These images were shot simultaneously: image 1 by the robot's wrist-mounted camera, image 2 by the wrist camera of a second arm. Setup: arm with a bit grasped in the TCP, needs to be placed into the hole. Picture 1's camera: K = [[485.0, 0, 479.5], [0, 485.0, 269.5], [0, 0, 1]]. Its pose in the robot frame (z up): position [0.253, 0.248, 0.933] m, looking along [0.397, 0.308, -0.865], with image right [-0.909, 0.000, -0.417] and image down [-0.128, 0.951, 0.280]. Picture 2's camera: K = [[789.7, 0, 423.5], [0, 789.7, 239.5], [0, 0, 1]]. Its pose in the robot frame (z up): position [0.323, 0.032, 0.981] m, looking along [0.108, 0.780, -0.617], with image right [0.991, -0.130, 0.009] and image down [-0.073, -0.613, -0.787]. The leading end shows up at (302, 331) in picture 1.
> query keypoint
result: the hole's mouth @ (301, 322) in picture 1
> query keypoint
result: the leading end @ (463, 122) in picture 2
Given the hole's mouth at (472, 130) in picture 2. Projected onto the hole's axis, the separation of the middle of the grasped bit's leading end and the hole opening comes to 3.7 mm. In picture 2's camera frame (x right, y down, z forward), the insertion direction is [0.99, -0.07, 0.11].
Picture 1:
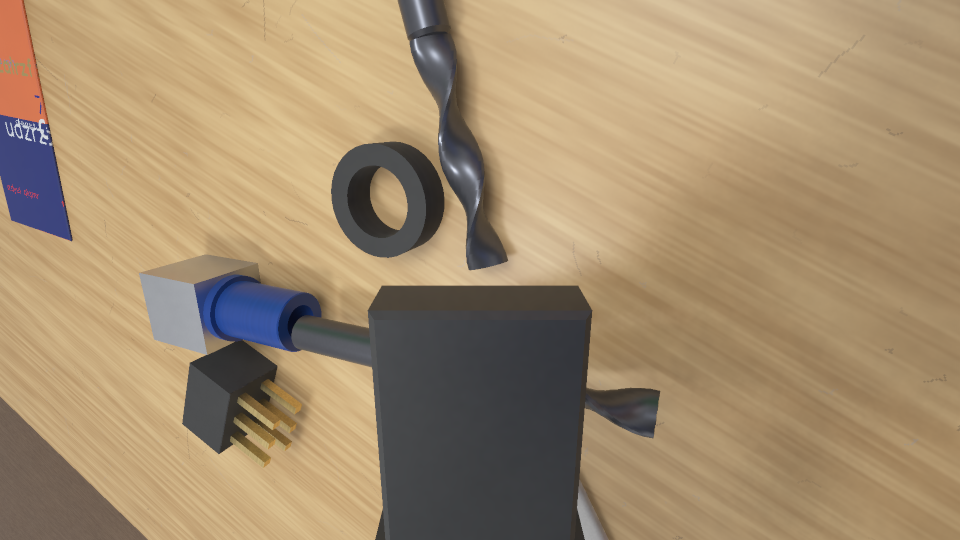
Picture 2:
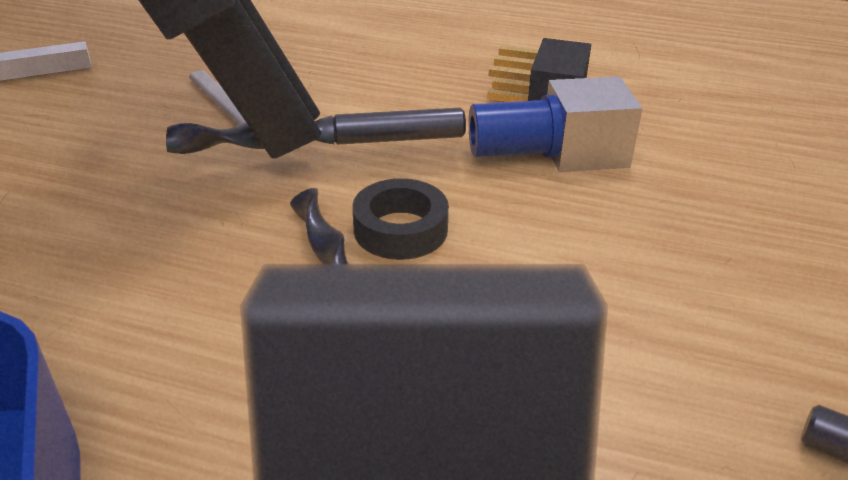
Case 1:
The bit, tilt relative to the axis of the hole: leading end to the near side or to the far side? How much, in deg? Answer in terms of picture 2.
0.0 deg

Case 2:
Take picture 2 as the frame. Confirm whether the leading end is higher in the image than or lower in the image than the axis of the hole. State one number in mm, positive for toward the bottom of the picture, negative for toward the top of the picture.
-3.8

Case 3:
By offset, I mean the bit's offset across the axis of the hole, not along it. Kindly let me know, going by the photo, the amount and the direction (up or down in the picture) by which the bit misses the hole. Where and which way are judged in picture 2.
Up, 3.8 mm

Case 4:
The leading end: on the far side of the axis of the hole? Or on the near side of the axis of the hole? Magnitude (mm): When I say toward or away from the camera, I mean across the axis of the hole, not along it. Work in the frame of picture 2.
near side, 0.5 mm

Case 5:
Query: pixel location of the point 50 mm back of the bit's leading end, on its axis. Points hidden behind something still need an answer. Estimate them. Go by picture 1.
(419, 359)

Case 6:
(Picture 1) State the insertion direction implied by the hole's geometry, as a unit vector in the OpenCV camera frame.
[-0.91, -0.13, 0.40]

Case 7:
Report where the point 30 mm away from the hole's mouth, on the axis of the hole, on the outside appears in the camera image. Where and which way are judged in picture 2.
(403, 134)

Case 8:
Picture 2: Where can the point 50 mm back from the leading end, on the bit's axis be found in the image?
(346, 129)

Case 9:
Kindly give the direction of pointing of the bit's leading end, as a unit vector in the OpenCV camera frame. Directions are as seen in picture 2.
[0.99, -0.07, 0.11]

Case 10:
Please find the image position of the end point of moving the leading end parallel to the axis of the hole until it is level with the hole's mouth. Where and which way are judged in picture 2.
(472, 121)

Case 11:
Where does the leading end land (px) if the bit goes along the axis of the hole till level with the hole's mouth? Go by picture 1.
(294, 329)

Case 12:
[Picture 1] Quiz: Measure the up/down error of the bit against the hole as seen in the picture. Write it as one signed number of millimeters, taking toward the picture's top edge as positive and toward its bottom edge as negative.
-3.2 mm

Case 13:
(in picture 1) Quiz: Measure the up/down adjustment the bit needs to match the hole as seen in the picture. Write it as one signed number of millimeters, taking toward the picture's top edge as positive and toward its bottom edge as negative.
+3.2 mm

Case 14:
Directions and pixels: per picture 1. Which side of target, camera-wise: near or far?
Near.

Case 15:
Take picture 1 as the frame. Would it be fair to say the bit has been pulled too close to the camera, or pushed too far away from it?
pulled
